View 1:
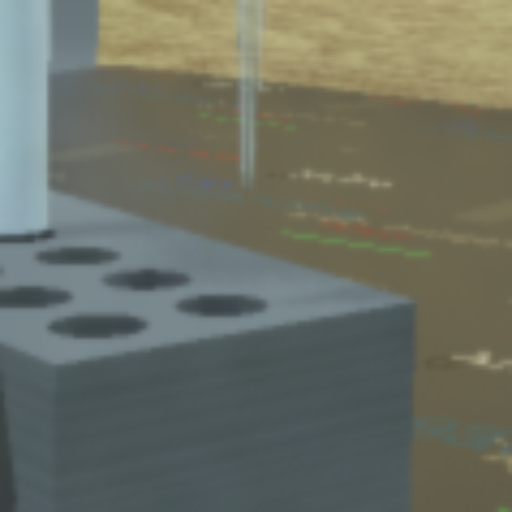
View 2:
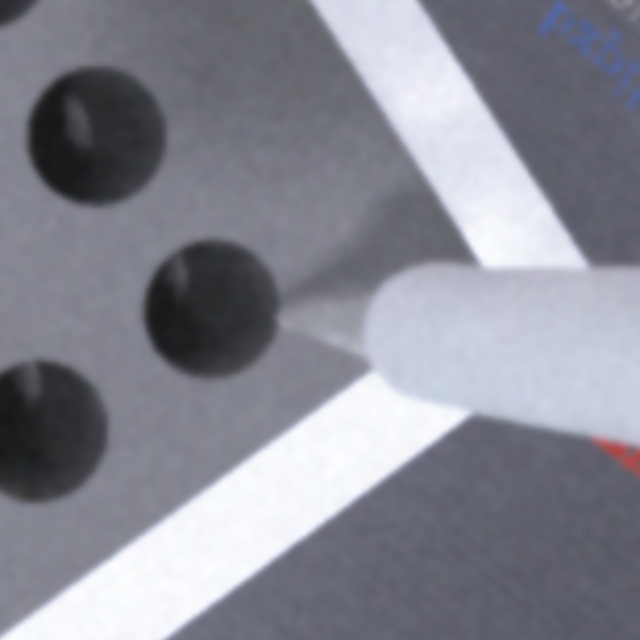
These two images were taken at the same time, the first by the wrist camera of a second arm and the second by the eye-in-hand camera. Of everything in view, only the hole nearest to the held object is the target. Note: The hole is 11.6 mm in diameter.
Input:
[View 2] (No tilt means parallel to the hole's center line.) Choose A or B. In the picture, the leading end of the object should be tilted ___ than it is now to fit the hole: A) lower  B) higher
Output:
B
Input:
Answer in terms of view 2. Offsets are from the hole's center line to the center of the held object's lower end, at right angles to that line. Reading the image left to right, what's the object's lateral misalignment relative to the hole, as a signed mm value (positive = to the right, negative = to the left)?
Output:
+2.8 mm
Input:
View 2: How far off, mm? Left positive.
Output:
-2.8 mm
